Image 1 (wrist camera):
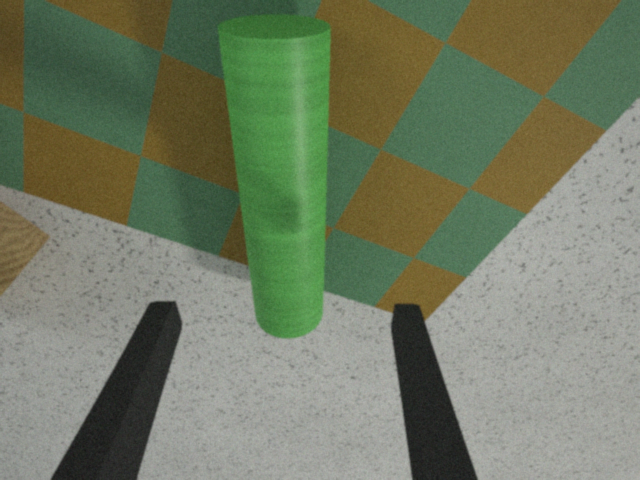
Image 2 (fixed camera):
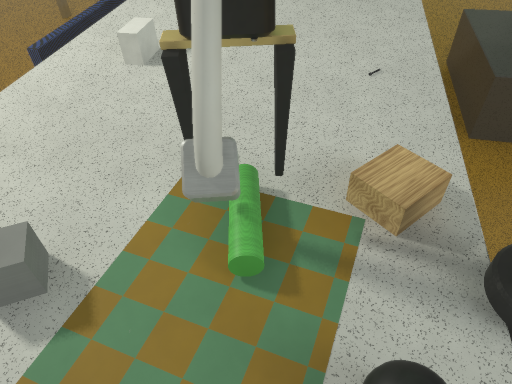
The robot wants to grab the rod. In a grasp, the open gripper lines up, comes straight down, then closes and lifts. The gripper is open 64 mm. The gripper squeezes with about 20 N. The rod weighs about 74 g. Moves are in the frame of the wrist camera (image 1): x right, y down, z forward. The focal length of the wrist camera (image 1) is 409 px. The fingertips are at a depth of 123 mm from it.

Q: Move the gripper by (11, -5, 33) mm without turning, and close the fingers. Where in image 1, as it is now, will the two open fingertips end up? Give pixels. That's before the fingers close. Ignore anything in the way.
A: (237, 284) and (405, 286)

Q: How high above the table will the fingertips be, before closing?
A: 27 mm

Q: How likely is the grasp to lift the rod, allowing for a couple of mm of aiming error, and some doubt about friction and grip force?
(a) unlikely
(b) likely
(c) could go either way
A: a

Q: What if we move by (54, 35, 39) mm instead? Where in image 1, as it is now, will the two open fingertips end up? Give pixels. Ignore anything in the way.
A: (349, 384) and (510, 385)

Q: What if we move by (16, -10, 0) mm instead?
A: (232, 277) and (445, 279)
